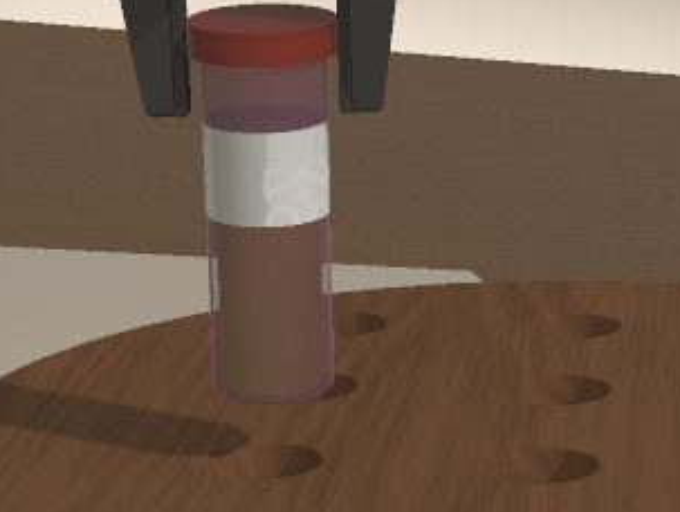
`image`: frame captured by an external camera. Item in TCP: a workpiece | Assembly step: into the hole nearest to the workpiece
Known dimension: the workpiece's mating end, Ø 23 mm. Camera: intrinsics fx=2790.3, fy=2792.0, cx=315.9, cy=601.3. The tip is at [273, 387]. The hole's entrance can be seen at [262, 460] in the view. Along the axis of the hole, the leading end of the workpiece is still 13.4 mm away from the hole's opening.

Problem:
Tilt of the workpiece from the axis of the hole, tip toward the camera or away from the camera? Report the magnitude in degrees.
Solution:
Away, 3°
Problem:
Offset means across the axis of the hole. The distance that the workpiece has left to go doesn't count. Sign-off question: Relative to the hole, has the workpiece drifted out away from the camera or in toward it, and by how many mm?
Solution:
Out away from the camera, 3.4 mm
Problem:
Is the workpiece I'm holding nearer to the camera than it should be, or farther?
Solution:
It's farther than it should be.
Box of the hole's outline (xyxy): [201, 443, 324, 479]
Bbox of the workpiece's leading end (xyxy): [219, 370, 327, 405]
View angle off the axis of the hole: 73°
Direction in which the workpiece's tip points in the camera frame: [0.02, 0.92, 0.39]
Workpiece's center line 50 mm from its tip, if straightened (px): [265, 125]
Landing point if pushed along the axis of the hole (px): [275, 455]
